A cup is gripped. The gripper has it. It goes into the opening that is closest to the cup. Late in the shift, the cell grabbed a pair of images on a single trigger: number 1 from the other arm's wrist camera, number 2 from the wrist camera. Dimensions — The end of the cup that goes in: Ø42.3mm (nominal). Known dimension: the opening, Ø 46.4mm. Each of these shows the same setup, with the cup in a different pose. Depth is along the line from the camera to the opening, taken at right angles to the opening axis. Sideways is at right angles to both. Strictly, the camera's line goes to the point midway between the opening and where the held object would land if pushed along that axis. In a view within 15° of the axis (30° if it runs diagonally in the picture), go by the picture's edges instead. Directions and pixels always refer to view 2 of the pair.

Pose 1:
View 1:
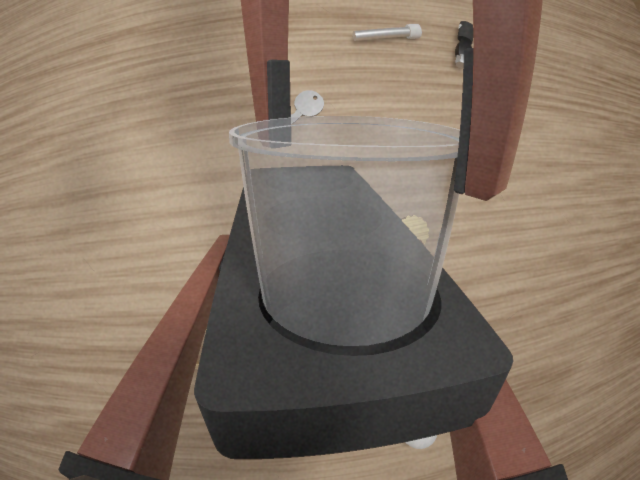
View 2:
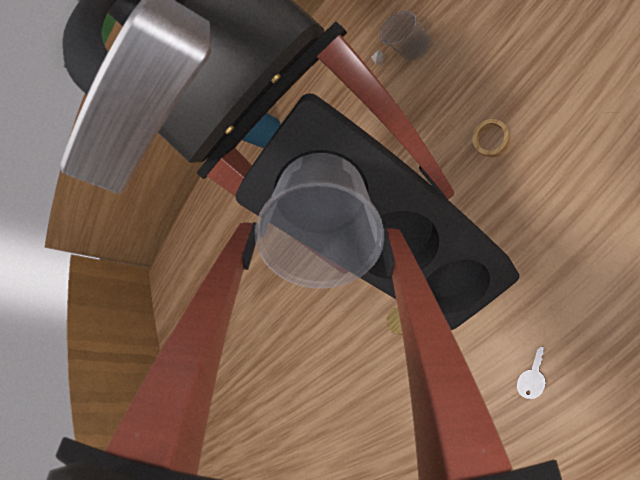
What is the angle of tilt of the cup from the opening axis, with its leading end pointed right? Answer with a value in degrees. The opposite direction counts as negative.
0
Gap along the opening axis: 1.5 mm

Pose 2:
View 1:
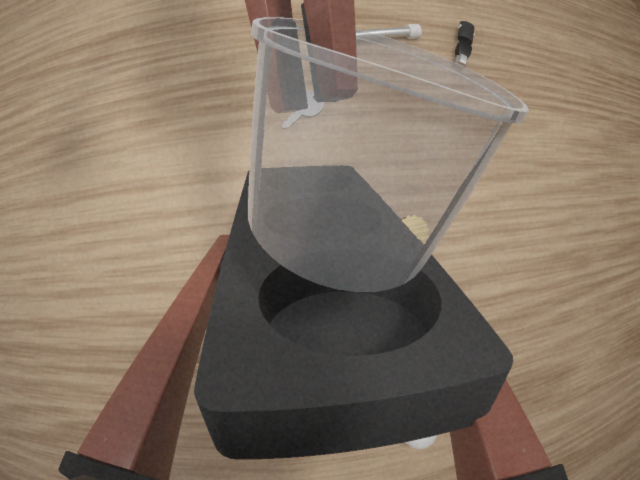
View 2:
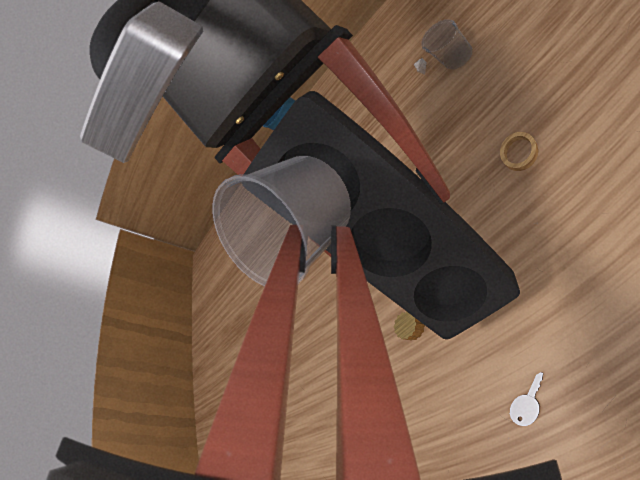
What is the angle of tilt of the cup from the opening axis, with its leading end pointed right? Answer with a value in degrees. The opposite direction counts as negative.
+18
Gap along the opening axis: 19.2 mm

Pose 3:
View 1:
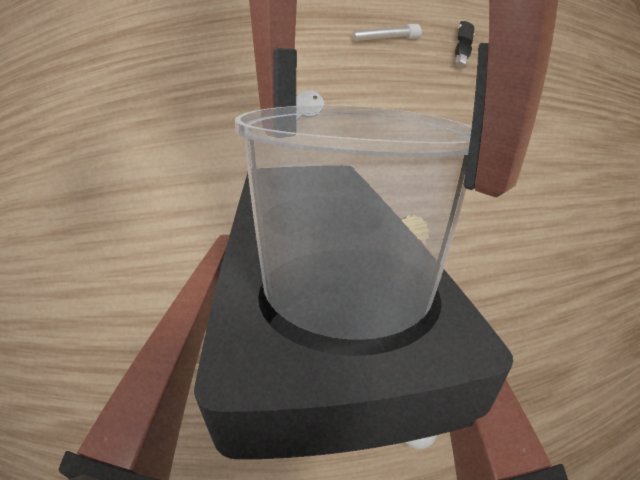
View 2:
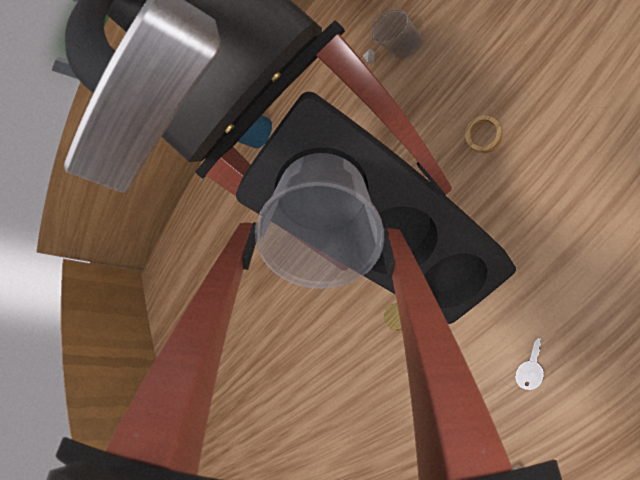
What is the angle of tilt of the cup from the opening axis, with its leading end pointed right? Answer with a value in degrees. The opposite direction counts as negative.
+3
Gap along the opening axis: 3.5 mm

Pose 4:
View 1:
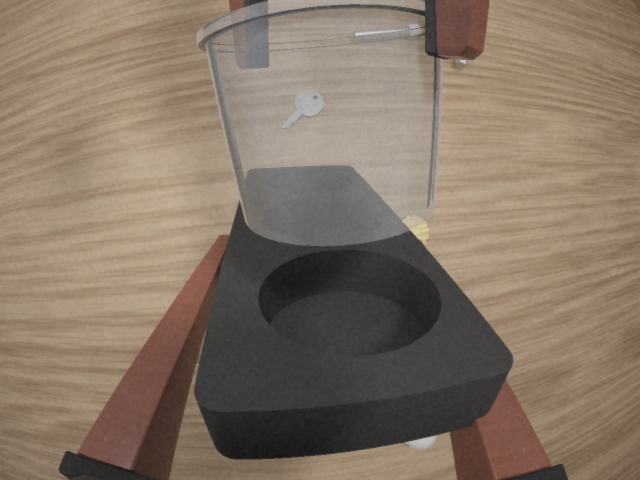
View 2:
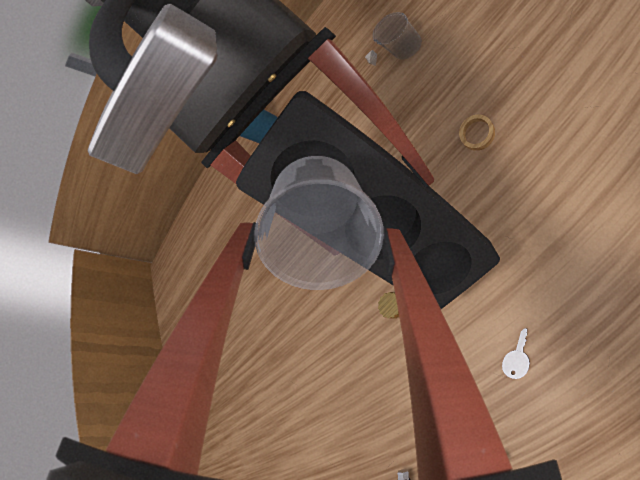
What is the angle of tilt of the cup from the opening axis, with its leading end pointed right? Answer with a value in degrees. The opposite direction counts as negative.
-3
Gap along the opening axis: 23.2 mm

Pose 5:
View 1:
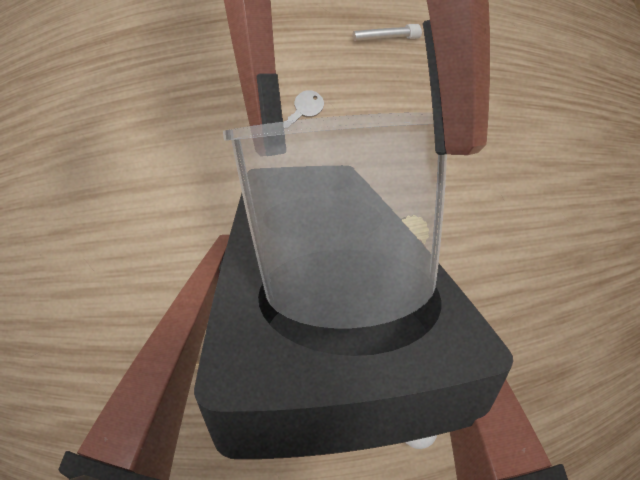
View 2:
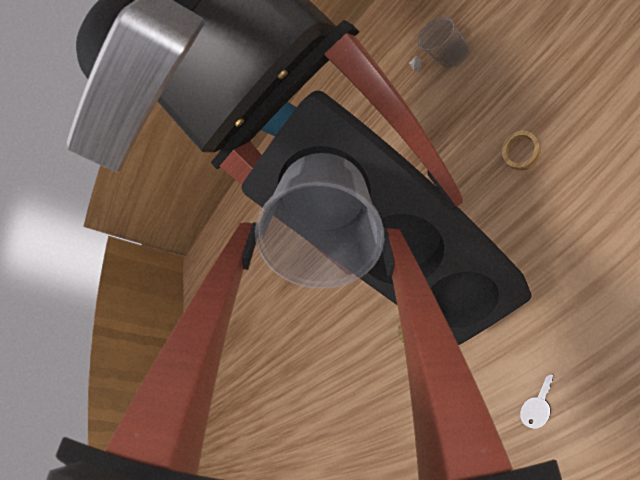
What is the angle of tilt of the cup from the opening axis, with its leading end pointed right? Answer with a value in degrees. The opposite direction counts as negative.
-8
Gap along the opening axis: 3.0 mm
